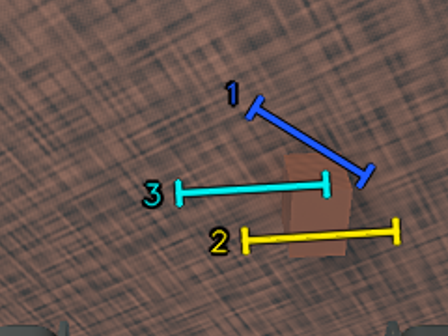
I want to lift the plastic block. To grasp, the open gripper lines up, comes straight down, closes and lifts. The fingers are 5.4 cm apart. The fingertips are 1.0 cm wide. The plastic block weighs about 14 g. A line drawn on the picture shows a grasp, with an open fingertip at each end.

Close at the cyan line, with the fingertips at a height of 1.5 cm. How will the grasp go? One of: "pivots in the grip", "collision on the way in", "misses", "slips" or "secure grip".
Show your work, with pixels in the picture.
Open fingertips: [178, 193] and [326, 184]
Way in: a finger hits the plastic block at [350, 199].
Answer: collision on the way in
